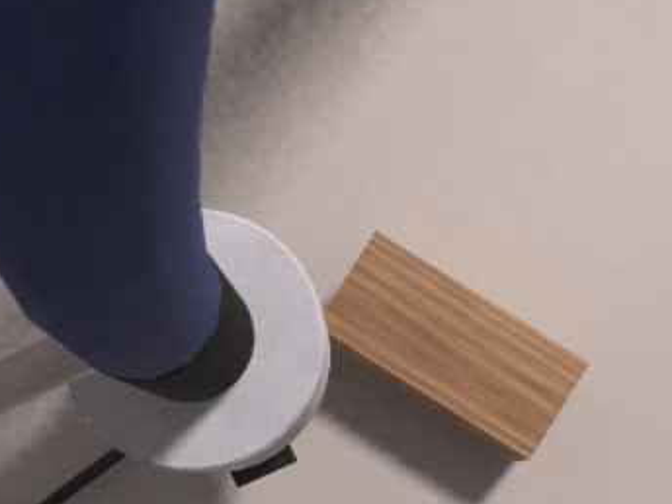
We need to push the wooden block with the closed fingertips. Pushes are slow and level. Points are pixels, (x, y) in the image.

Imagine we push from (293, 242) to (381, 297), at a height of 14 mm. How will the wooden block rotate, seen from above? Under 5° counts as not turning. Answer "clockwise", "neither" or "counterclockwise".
neither
